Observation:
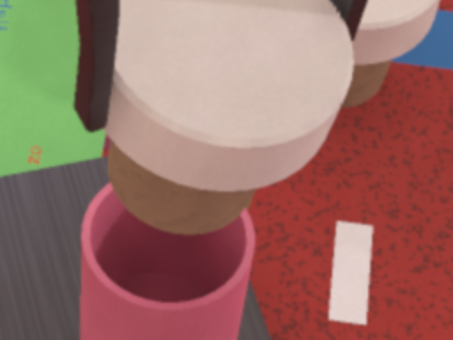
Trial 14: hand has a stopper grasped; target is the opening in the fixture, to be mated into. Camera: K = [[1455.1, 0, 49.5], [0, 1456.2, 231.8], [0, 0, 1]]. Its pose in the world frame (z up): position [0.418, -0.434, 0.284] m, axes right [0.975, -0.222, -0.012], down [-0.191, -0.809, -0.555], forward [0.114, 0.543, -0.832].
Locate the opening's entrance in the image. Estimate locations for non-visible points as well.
[168, 235]
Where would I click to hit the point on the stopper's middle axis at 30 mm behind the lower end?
[215, 69]
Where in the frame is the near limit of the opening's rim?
[161, 302]
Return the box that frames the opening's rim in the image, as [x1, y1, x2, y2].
[90, 172, 246, 302]
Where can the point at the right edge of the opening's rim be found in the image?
[246, 243]
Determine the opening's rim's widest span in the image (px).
157 px
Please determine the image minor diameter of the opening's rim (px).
129 px
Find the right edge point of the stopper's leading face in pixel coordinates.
[253, 184]
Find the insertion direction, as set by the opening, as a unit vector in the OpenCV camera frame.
[0.01, 0.56, 0.83]
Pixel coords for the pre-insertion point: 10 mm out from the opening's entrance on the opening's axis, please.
[171, 206]
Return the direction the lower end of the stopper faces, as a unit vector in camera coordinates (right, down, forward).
[-0.11, 0.52, 0.85]
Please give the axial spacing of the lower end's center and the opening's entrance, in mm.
21.5 mm
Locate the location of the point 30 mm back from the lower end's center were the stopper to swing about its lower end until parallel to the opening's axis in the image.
[192, 63]
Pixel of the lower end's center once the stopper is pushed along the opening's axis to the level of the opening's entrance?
[173, 236]
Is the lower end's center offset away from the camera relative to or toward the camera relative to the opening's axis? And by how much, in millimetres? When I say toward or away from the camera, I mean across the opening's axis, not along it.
toward, 0.1 mm
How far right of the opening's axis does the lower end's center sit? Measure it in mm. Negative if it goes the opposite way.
1.1
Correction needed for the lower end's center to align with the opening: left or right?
left
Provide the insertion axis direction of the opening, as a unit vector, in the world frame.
[0.00, 0.00, -1.00]
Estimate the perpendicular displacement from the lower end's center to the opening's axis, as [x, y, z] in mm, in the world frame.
[-1.0, 0.5, 0.0]
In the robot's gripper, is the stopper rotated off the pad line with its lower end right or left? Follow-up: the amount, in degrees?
left, 4°
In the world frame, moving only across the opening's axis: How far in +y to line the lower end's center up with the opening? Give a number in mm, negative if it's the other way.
0.5
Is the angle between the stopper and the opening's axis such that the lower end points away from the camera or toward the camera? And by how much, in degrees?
away, 1°
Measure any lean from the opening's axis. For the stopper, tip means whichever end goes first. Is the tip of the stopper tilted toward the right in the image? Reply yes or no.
no
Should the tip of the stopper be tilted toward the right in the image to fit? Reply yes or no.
yes
